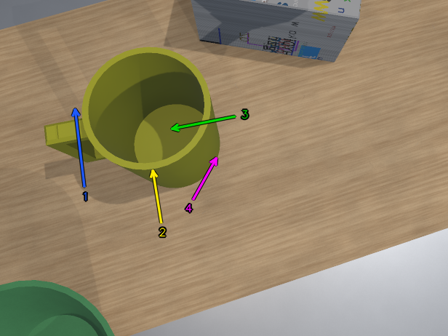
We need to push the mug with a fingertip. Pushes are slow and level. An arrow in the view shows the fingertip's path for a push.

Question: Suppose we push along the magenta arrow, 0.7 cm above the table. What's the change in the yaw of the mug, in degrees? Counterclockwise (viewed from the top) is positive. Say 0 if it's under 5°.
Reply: 17
